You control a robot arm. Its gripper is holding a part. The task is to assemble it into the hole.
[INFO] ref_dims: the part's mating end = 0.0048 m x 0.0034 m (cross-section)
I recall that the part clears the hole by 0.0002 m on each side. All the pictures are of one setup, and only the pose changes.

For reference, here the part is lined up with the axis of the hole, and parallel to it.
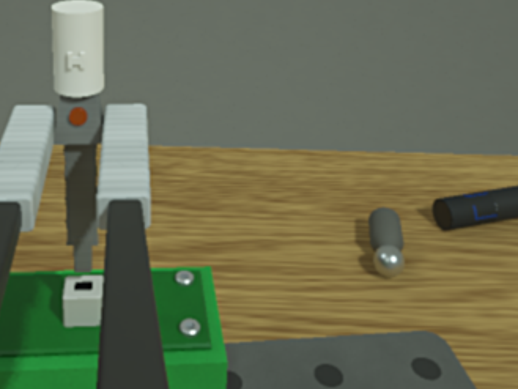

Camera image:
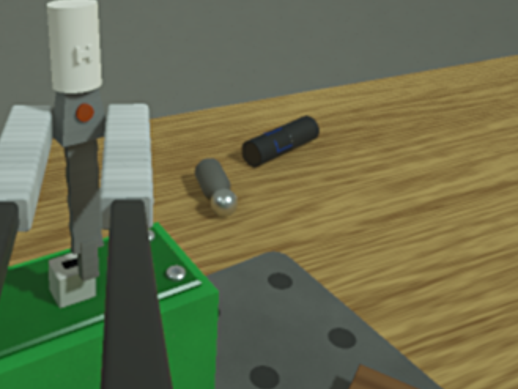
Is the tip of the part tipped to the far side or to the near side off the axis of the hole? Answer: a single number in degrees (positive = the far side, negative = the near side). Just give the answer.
-5.1

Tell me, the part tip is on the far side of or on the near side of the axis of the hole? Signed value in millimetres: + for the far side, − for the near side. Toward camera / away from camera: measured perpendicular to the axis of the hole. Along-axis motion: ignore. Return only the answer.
-6.6

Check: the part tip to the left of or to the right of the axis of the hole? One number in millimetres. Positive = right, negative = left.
4.6

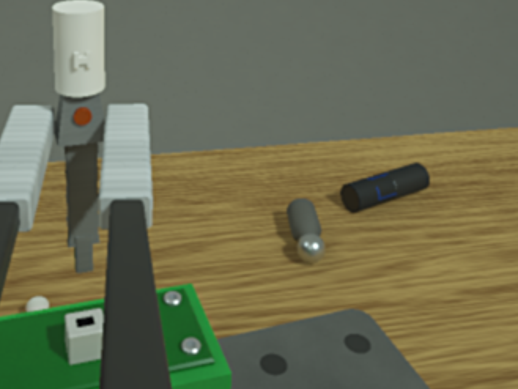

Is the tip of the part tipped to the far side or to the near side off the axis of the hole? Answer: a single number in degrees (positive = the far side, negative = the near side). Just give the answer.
0.0

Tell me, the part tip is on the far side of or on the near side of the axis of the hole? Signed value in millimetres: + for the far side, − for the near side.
0.0

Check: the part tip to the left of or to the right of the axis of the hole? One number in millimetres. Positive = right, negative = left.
0.0

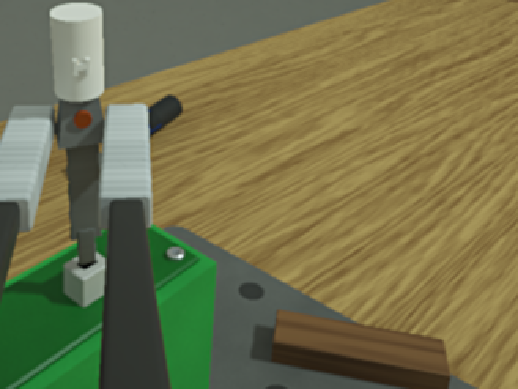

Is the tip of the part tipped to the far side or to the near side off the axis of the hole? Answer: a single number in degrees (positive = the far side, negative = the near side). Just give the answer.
4.5

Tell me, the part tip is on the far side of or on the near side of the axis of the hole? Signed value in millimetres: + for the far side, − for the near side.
-1.5

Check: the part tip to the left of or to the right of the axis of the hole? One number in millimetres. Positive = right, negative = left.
-0.1

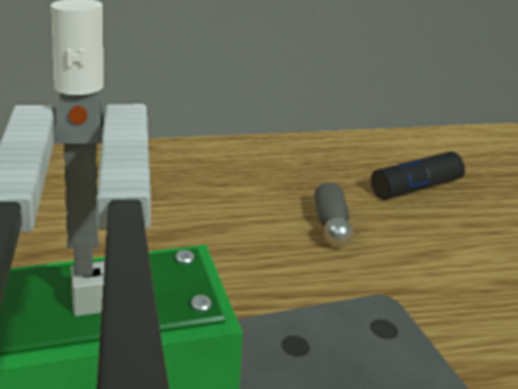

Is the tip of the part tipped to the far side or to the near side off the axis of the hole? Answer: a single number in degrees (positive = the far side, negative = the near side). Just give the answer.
-2.5

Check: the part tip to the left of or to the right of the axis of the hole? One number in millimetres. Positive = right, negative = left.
-2.1

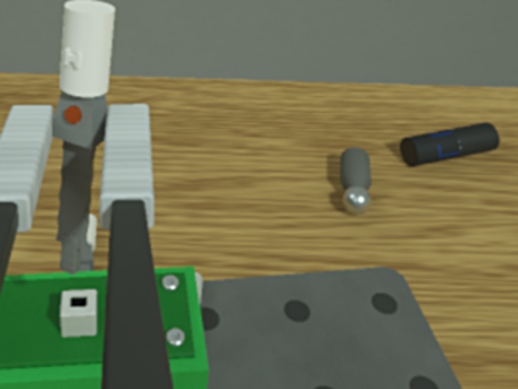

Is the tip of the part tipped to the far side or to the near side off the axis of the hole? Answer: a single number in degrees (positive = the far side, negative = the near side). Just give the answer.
-10.3

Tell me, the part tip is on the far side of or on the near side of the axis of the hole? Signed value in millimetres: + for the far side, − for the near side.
-9.7

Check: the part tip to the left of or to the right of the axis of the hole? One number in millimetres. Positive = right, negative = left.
-2.1

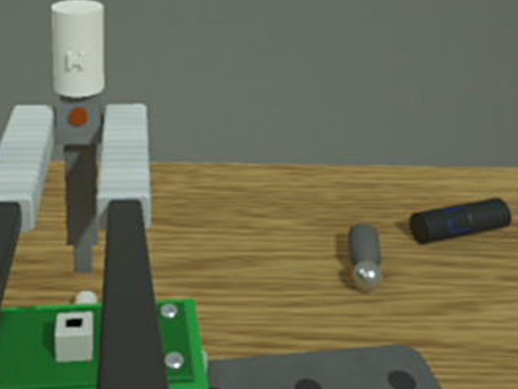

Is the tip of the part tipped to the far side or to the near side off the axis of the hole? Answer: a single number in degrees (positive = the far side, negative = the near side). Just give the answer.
0.0

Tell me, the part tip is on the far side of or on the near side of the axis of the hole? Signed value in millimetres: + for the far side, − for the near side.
-7.7

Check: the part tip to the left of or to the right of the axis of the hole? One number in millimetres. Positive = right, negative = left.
3.0

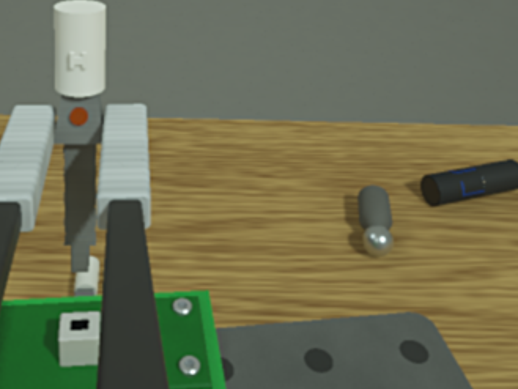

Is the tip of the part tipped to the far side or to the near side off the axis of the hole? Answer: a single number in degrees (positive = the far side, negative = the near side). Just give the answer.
-4.9

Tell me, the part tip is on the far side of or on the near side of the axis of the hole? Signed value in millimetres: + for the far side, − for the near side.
9.1

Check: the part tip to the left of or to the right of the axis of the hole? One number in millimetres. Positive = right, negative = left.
0.7

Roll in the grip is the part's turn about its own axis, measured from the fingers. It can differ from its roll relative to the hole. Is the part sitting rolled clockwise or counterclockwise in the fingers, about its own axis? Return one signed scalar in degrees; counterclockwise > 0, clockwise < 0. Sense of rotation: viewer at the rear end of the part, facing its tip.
0.0

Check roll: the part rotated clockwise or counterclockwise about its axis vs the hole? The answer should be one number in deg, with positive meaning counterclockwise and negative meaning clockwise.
-1.5
